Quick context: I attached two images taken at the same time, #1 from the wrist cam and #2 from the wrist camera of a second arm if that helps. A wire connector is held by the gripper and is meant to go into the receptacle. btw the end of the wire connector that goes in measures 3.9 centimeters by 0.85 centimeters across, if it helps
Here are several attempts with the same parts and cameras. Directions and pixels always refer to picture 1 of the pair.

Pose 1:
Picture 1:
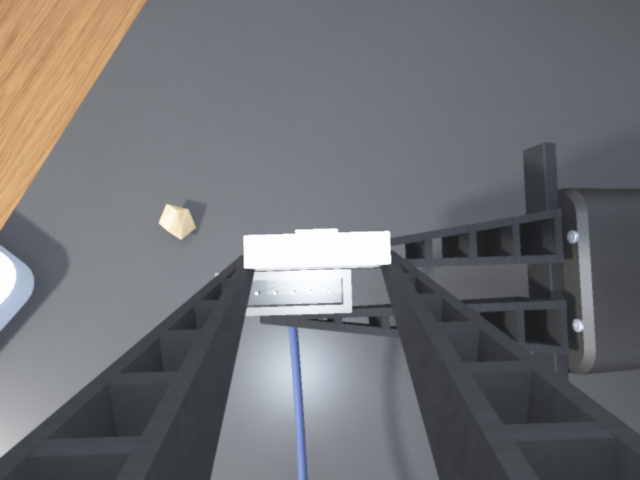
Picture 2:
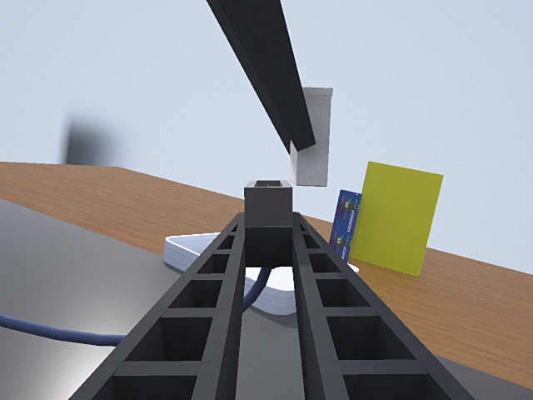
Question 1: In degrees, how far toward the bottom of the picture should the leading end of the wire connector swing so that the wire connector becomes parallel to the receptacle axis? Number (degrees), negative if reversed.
-2.4
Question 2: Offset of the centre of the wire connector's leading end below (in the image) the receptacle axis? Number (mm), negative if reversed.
-12
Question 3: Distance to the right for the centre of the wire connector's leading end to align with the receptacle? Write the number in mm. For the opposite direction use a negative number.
-11
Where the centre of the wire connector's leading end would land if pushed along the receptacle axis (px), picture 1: (317, 256)

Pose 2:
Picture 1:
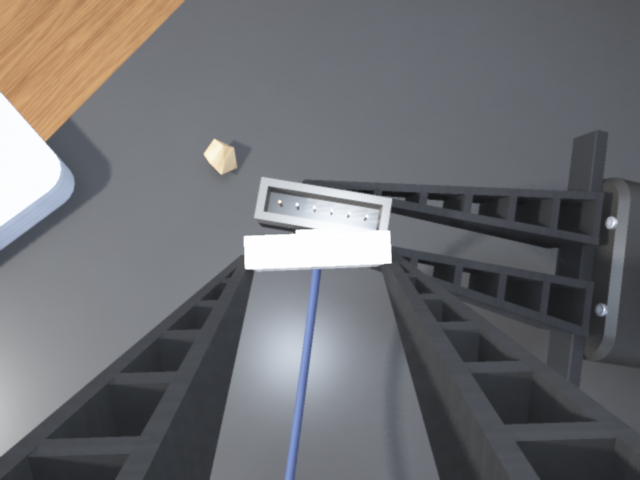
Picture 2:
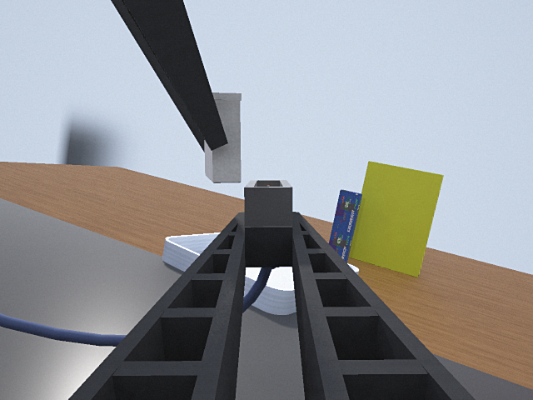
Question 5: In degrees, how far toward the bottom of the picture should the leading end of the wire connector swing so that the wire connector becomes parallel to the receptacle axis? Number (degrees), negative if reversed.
-0.1
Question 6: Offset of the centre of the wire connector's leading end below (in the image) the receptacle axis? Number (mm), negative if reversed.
16
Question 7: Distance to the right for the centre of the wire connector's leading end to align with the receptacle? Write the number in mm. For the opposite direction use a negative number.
2
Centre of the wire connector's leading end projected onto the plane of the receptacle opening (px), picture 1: (316, 256)

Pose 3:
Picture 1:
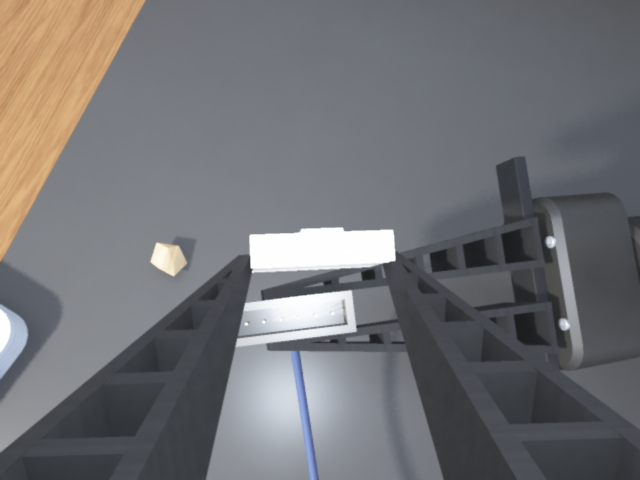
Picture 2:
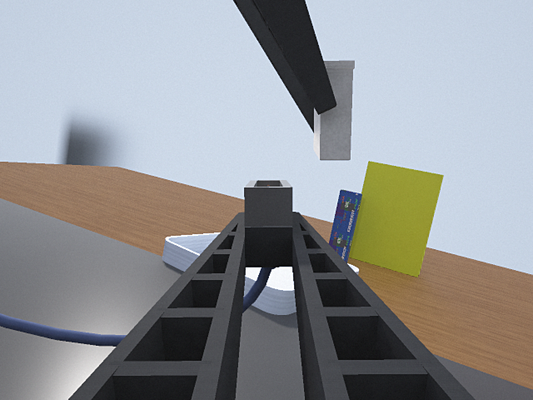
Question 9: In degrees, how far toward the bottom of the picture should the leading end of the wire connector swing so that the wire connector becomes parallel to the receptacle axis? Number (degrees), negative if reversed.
-0.7
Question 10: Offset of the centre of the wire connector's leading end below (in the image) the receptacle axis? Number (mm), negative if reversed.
-21
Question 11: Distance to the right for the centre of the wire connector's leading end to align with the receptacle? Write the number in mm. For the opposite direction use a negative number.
-7
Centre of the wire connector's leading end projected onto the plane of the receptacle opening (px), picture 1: (309, 258)

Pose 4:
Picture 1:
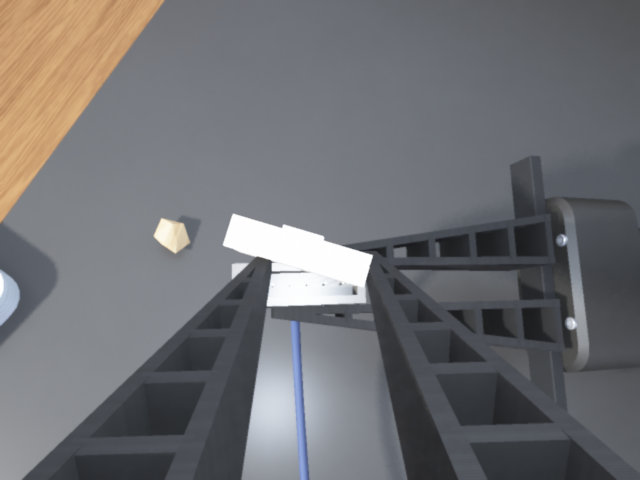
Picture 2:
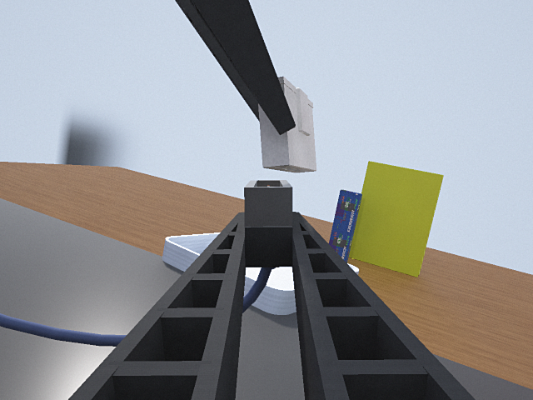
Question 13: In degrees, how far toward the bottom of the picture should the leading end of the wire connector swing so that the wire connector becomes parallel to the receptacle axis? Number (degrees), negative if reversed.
3.7
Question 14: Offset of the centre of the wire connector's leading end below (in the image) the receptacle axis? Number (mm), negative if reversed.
-9
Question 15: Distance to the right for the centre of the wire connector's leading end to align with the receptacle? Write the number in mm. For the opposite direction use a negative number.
0
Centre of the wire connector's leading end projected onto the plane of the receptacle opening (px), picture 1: (300, 258)

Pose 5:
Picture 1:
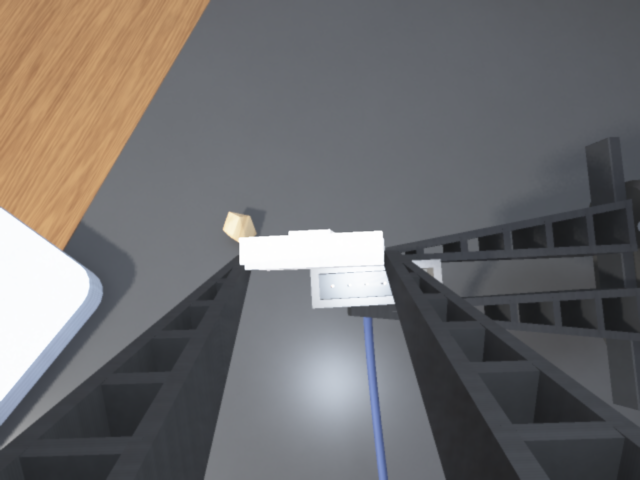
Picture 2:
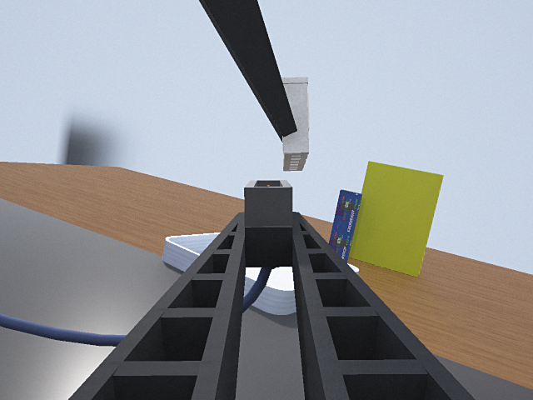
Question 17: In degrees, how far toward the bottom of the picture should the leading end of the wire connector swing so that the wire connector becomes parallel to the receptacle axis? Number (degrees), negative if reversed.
1.1
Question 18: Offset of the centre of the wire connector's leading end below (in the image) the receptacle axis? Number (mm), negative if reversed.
-9
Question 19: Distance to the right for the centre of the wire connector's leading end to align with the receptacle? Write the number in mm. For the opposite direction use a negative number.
18
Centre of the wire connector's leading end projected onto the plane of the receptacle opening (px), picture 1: (324, 256)
